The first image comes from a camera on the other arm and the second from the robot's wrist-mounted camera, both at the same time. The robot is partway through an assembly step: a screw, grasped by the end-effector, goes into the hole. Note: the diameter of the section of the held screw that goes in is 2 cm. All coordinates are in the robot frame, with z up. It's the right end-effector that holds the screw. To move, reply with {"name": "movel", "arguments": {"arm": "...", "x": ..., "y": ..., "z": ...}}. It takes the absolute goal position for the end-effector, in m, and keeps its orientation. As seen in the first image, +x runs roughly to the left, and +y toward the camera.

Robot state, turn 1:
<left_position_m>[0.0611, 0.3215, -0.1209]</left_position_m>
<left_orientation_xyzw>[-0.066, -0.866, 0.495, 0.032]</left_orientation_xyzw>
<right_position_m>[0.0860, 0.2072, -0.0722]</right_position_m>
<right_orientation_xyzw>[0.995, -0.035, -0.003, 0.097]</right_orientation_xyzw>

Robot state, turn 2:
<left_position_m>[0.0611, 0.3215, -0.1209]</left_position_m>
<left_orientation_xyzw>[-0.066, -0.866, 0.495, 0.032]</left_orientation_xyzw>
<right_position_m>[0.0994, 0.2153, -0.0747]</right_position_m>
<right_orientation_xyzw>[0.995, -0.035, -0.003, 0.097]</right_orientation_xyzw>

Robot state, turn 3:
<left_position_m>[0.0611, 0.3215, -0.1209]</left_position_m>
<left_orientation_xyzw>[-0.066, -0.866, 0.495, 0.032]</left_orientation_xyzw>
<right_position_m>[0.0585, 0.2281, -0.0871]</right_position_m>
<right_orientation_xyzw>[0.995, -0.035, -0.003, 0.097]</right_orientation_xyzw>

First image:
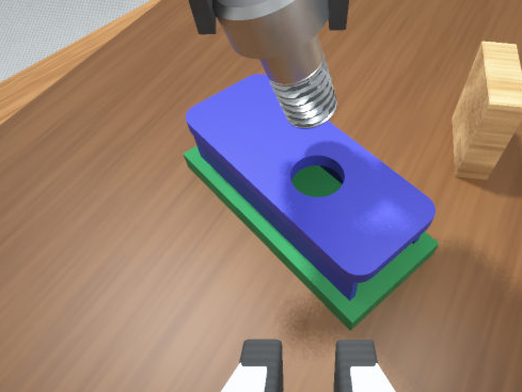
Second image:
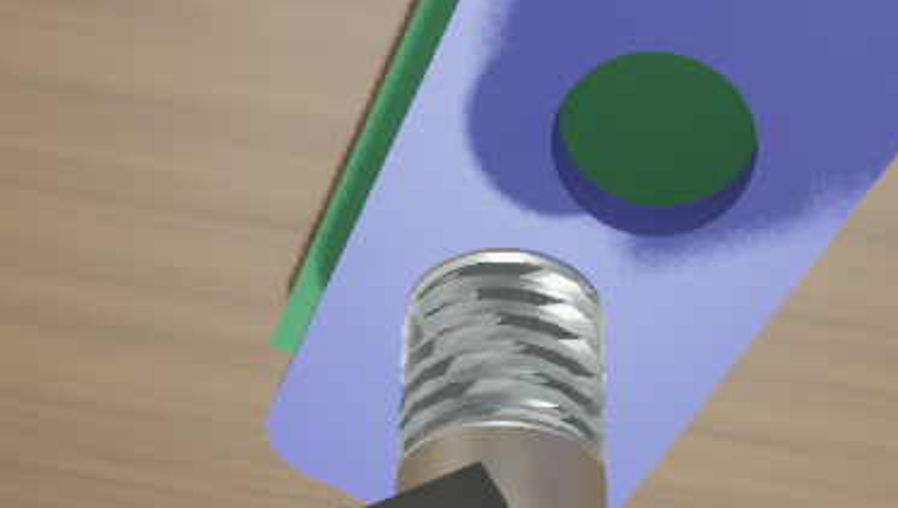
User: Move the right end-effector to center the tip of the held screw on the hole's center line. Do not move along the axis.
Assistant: {"name": "movel", "arguments": {"arm": "right", "x": 0.0584, "y": 0.2425, "z": -0.0871}}
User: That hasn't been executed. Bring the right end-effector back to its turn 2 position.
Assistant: {"name": "movel", "arguments": {"arm": "right", "x": 0.0994, "y": 0.2153, "z": -0.0747}}
